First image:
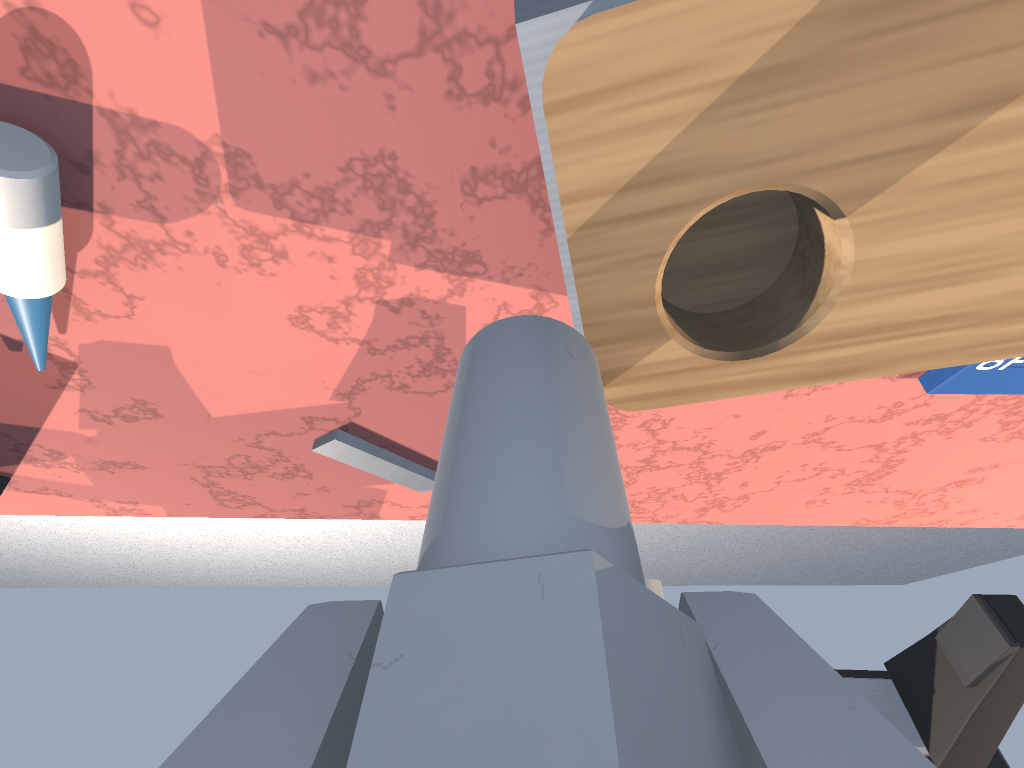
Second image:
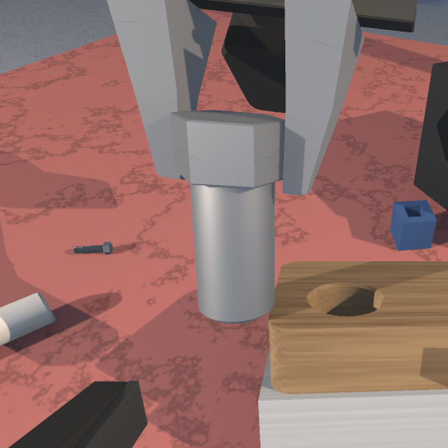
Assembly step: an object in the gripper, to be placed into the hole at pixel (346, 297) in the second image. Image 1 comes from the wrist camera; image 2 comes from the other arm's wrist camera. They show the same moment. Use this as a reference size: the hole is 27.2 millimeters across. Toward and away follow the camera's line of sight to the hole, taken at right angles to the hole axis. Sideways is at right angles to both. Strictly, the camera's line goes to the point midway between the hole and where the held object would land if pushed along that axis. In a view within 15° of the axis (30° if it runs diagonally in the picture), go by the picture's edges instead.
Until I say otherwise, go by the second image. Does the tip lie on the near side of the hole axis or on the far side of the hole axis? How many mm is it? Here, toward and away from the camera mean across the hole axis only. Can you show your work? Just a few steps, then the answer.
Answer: The second image: tip at (237, 307), hole at (346, 297)
The first image: tip at (527, 370), hole at (750, 282)
Let g be the gap along the axis, d the offset away from the second image's camera, and s the offset to the right in the second image
s ≈ -38.7 mm
In the second image it looks -4.0 mm out along the axis: 0.9 g + 0.43 d + 0.06 s = -4.0
In the first image it looks -11.9 mm out along the axis: 0.52 g - 0.74 d + 0.44 s = -11.9
Solving: g = 1.1 mm, d = -6.2 mm
Answer: 6.2 mm to the near side

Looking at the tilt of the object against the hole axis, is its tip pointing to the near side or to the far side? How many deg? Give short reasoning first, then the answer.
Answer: If it were straight, the object would be seen about 64° from end-on
It's seen about 60° from end-on
Its tail end leans 64 - 60 = 4° to the near side, so its tip points to the far side
Answer: 4° to the far side

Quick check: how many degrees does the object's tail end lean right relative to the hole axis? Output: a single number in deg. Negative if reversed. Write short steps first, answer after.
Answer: Tip at (237, 307)
50 mm back along its center line: (232, 164)
If it were straight, that would be at (228, 162)
The difference has a component of 5.8 px right
At about 3.38 px/mm, that's 5.8 / 3.38 = 1.7 mm
Its tail end leans asin(1.7 / 50) = 2° that way, so its tip points left
Answer: 2

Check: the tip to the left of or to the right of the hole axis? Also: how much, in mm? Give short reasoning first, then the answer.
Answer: Tip at (237, 307), hole at (346, 297)
Gap along the axis ≈ 0.8 mm
Pushed straight in, it lands at (237, 309)
Its miss has a component of 108.4 px left
Scale that way ≈ 2.8 px/mm
Offset = 108.4 / 2.8 = 38.7 mm
Answer: 38.7 mm left
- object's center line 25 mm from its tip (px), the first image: (528, 475)
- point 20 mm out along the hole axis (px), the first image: (807, 346)
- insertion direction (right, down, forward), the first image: [0.07, -0.57, 0.82]
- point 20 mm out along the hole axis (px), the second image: (347, 247)
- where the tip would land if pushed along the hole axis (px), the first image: (528, 367)
